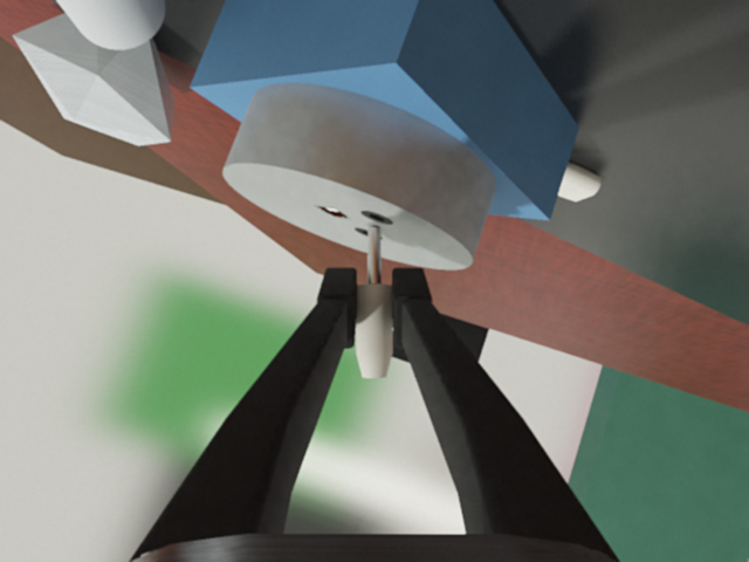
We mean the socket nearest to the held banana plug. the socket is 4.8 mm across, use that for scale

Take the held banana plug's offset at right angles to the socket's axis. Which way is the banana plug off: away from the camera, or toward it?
away

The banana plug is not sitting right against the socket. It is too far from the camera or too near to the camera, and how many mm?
Too far from the camera, by 4.9 mm.

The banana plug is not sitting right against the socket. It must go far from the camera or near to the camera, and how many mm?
Near to the camera, by 4.9 mm.

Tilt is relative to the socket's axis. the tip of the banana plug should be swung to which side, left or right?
right
